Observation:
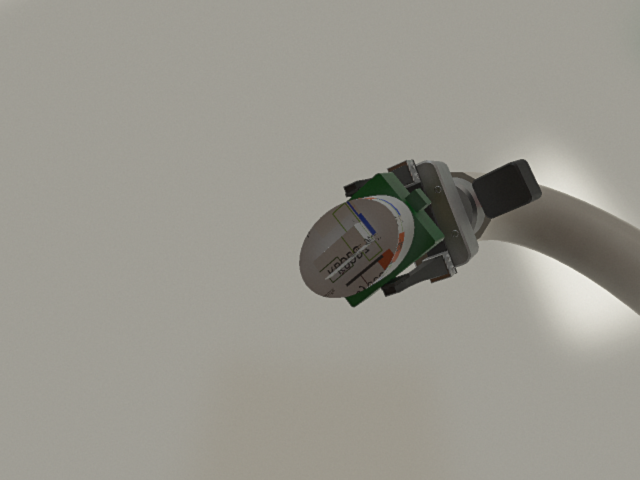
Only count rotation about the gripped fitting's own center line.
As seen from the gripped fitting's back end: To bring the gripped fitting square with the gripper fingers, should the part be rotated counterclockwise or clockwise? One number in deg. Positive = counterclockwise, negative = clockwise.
18
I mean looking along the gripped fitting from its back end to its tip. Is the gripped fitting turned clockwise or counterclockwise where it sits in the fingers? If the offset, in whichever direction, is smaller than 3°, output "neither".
clockwise
